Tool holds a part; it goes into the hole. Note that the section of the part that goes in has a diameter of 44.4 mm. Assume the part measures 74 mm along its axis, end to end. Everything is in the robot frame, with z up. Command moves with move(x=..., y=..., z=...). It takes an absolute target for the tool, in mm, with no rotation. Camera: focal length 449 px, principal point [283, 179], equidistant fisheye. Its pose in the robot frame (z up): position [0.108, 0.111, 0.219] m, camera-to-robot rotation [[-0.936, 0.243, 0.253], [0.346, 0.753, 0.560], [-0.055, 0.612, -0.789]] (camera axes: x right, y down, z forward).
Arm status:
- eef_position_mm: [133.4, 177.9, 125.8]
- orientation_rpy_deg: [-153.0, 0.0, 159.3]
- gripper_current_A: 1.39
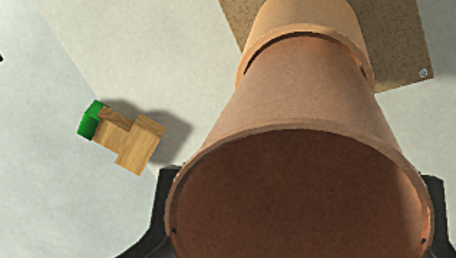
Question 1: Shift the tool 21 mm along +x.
move(x=154.4, y=177.9, z=125.8)
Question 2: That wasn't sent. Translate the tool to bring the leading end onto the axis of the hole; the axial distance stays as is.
move(x=133.4, y=177.9, z=125.8)
